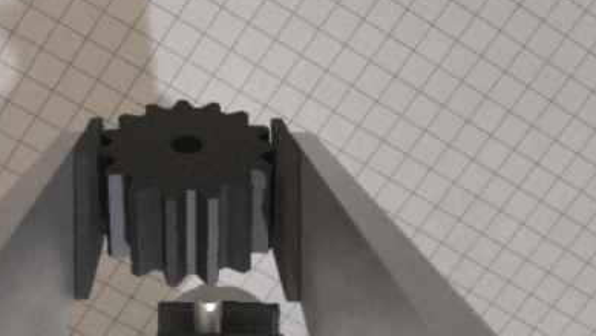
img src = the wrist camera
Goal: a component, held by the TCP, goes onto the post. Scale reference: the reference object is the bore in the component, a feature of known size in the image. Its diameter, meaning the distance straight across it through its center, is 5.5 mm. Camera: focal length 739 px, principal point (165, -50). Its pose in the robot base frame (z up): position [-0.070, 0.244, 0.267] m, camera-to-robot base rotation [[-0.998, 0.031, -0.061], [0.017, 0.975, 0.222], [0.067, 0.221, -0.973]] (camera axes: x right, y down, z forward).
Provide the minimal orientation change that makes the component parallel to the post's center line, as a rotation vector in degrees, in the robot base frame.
[0, 0, 0]

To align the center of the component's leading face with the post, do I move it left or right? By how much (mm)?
right, 3.7 mm

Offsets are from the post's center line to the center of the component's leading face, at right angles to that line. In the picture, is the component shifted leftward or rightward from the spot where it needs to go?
It's shifted leftward.

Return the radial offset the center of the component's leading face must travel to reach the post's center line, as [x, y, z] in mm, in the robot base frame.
[-3.7, 0.0, 0.4]

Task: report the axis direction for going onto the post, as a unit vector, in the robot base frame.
[0.00, 1.00, -0.08]

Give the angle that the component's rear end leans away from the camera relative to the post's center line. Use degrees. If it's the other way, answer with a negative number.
0

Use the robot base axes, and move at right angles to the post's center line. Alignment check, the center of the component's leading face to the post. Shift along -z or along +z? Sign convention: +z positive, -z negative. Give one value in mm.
+0.4

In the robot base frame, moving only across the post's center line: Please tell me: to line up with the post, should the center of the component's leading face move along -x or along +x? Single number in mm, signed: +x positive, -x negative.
-3.7
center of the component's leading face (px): (187, 223)
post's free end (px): (208, 293)
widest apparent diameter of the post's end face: 28 px
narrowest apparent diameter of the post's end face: 21 px
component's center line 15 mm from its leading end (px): (186, 148)
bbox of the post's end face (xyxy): [194, 283, 222, 303]
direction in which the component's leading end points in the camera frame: [0.01, 0.95, 0.30]
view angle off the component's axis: 52°
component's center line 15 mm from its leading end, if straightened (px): (186, 148)
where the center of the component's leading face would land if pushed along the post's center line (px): (187, 293)
